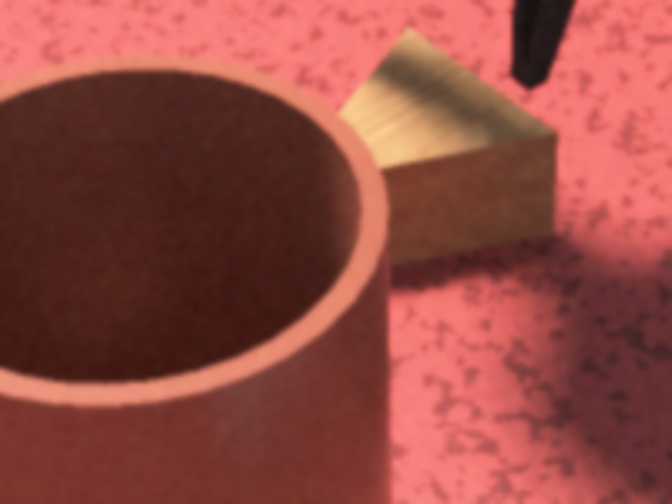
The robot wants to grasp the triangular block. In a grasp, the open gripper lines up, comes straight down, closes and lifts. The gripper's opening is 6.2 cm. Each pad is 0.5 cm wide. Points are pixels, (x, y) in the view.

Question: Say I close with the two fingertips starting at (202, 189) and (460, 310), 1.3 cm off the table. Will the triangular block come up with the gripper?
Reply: Yes
